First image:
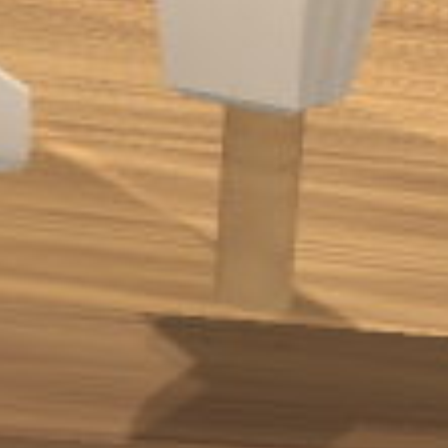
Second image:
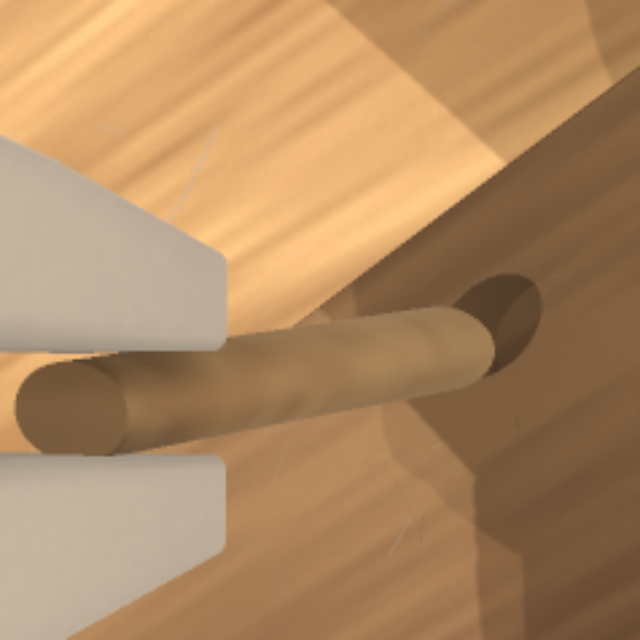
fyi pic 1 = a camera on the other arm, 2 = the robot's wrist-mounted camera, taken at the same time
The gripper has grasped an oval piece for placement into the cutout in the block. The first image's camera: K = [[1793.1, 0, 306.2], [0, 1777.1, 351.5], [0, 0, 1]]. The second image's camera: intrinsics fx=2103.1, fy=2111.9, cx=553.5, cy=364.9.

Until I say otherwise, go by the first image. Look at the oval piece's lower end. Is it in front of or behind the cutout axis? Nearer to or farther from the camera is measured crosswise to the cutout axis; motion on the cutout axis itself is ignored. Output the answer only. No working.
In front
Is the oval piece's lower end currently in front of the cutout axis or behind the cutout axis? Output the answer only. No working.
In front
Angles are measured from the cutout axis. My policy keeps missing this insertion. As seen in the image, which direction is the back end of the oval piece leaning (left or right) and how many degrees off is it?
Left, 1.8 degrees
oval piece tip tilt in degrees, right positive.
1.8
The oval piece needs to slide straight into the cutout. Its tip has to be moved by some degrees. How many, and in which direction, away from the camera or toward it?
4.9 degrees, toward the camera.
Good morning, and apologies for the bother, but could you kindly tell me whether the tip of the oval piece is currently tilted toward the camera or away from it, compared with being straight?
Away
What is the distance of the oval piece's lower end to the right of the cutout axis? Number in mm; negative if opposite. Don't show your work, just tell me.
+0.1
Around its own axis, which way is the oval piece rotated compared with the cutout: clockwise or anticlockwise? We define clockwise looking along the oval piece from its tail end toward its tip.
Clockwise
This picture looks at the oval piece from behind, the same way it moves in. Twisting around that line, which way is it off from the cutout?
Clockwise.
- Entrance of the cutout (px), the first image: [246, 343]
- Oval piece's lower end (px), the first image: [251, 301]
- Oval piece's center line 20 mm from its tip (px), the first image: [264, 115]
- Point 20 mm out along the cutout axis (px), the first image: [265, 158]
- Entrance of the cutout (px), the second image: [487, 327]
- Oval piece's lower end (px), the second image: [438, 348]
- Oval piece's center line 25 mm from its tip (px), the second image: [99, 407]
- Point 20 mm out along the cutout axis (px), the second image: [240, 332]
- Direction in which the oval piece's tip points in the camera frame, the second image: [0.61, -0.12, 0.78]
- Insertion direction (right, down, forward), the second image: [0.62, -0.03, 0.78]
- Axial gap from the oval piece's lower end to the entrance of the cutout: 5.1 mm
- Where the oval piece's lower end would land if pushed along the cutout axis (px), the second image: [495, 347]
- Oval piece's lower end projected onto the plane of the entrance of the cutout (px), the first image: [246, 347]
